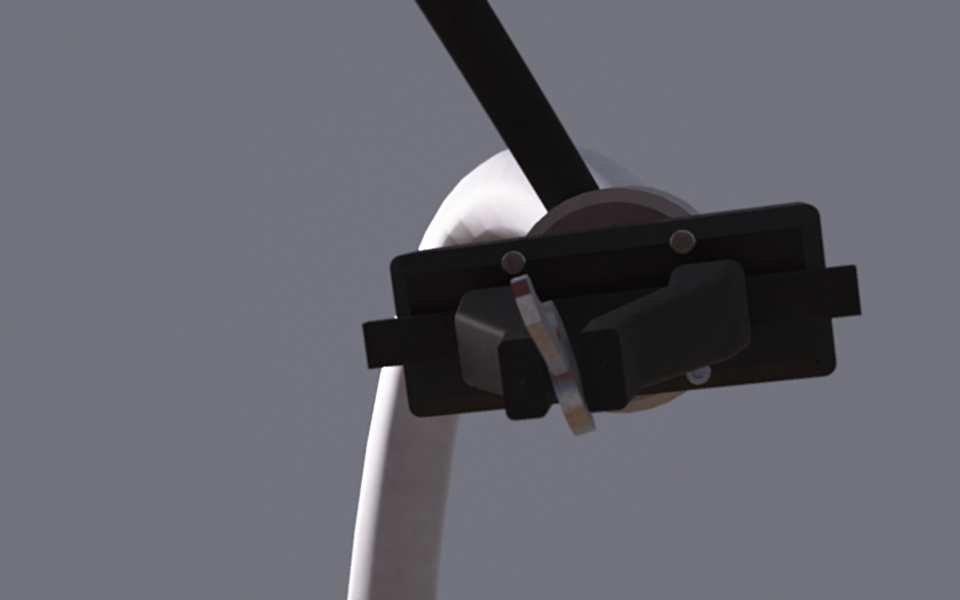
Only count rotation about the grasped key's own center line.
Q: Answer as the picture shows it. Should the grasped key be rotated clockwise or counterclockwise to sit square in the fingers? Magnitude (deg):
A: Clockwise, 12°
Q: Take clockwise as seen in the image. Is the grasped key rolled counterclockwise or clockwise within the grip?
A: Counterclockwise
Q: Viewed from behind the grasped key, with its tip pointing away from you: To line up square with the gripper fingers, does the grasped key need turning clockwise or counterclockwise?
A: Counterclockwise
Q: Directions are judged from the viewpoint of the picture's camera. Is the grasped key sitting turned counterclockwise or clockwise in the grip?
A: Counterclockwise
